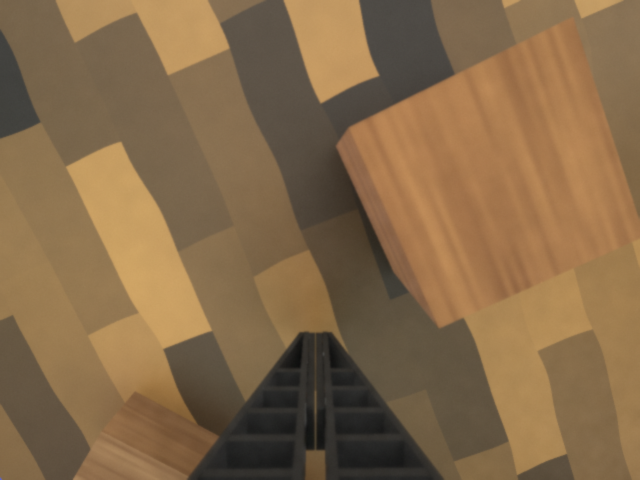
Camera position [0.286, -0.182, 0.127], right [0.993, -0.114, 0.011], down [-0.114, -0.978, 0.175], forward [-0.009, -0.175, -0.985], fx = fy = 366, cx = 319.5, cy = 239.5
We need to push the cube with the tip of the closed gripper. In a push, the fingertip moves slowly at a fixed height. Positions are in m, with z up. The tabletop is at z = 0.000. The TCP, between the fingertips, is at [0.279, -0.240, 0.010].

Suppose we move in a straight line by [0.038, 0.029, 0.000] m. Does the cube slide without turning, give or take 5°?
No.

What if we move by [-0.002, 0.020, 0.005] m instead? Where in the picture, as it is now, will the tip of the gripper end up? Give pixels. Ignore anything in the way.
[300, 297]

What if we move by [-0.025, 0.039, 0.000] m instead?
[224, 245]
